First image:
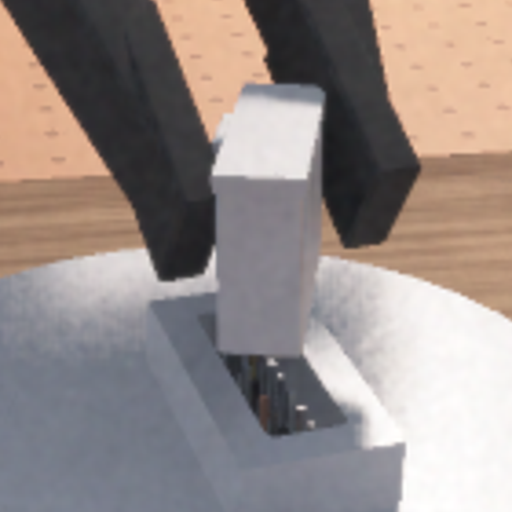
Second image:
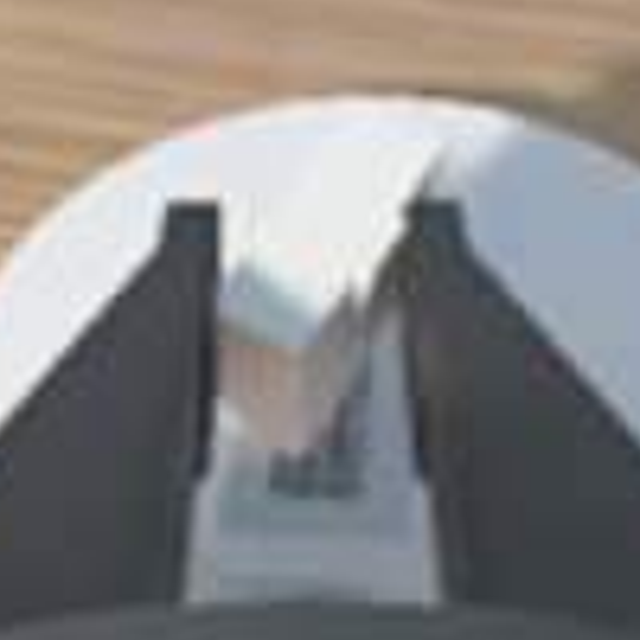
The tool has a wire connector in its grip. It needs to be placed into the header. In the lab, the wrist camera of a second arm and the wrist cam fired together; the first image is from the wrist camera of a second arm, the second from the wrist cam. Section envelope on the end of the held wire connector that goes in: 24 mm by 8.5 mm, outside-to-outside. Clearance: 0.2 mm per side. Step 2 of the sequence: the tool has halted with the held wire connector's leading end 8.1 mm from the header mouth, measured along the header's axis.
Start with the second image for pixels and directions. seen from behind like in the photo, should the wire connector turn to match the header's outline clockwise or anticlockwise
anticlockwise
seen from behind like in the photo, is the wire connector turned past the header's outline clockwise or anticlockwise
clockwise
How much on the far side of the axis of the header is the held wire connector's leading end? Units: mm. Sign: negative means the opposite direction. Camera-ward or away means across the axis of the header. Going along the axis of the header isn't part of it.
-0.1
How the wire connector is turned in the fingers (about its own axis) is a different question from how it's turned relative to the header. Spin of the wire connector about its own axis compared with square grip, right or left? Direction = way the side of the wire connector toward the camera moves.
left
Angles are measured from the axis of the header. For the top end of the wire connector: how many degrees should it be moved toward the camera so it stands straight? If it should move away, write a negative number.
-4°
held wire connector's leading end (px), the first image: (271, 300)
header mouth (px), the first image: (269, 366)
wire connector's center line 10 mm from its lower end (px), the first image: (272, 212)
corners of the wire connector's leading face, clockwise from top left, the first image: (245, 248), (321, 252), (302, 359), (215, 354)
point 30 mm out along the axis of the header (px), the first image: (281, 109)
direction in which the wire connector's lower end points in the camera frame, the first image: [-0.01, 0.95, 0.32]
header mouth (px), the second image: (323, 392)
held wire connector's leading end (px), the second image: (324, 344)
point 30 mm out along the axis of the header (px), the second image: (325, 188)
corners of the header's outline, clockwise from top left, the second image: (287, 291), (375, 295), (364, 501), (267, 496)
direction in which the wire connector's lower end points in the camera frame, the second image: [-0.01, 0.74, 0.68]
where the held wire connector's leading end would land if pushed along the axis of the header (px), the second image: (324, 393)
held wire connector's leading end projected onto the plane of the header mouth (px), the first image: (268, 366)
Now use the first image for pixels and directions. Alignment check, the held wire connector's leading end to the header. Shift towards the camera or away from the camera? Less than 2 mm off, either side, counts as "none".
none
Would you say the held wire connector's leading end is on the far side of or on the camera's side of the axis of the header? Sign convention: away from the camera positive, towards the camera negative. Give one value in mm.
+0.1
